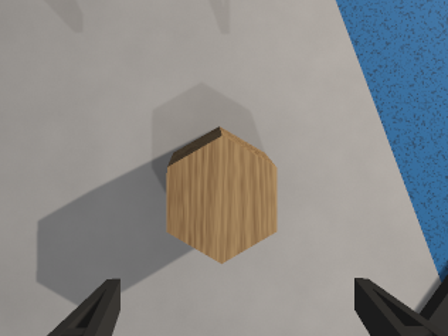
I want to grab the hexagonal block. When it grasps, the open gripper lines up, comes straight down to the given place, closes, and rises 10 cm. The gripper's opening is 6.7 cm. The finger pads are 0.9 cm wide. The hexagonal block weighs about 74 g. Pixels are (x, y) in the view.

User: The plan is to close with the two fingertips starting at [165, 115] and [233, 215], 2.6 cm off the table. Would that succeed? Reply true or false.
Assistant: false
